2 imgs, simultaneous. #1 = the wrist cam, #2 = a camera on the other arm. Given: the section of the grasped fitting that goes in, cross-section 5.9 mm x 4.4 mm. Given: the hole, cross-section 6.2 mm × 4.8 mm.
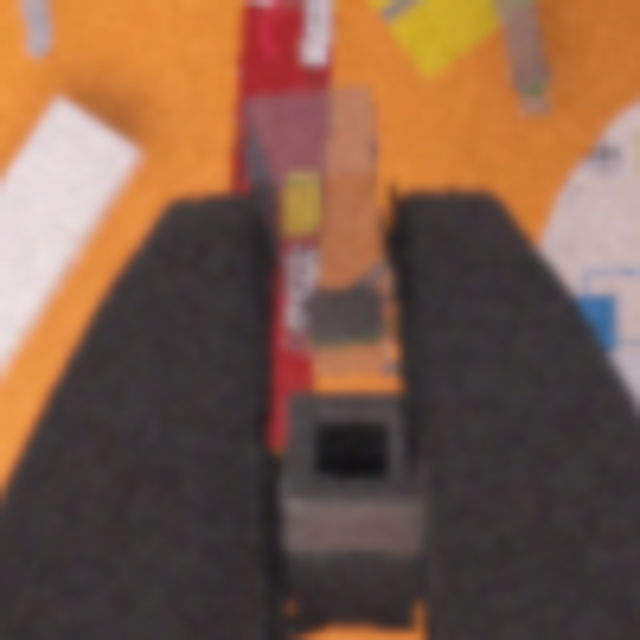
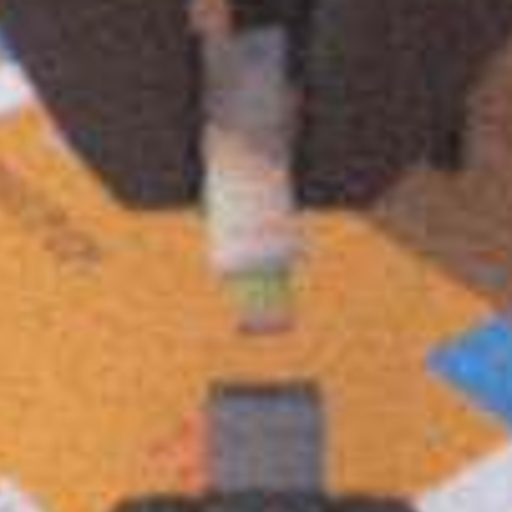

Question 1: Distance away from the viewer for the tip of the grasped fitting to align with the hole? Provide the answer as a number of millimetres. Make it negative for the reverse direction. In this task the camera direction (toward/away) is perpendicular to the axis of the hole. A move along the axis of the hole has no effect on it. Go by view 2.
-5.6

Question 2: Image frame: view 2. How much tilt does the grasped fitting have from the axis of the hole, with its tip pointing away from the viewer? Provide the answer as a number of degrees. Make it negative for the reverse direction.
0

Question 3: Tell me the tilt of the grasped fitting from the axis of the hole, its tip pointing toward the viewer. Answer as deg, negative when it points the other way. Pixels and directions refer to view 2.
0

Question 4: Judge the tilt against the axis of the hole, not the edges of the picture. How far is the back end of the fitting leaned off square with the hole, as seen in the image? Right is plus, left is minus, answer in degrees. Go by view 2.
-5°

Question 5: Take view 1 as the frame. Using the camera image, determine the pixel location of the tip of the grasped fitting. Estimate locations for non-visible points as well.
(351, 349)

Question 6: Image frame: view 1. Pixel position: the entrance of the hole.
(354, 446)

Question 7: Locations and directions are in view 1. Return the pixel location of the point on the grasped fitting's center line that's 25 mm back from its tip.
(315, 160)

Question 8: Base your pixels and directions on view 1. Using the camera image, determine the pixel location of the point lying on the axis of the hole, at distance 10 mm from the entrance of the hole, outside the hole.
(353, 380)

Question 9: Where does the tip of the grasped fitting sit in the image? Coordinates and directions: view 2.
(261, 330)

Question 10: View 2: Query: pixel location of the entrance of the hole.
(263, 389)

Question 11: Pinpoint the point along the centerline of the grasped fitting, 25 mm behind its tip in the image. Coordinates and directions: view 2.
(236, 66)

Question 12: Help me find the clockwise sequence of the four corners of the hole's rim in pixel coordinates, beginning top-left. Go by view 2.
(229, 383), (297, 383), (298, 396), (228, 396)

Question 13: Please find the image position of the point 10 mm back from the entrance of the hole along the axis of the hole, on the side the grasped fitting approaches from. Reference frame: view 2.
(263, 279)

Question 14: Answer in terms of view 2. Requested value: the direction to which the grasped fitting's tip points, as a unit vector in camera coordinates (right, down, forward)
[0.09, 1.00, 0.03]

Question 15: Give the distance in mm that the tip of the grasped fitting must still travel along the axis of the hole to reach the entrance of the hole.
4.3 mm

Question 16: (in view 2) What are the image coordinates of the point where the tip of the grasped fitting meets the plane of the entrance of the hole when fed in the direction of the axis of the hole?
(261, 375)

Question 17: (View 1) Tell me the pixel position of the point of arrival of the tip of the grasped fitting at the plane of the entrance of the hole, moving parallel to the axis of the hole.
(351, 377)

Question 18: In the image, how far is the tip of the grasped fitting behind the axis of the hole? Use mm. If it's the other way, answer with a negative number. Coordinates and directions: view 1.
5.6

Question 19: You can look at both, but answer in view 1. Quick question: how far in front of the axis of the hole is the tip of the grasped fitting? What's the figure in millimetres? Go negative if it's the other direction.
-5.6
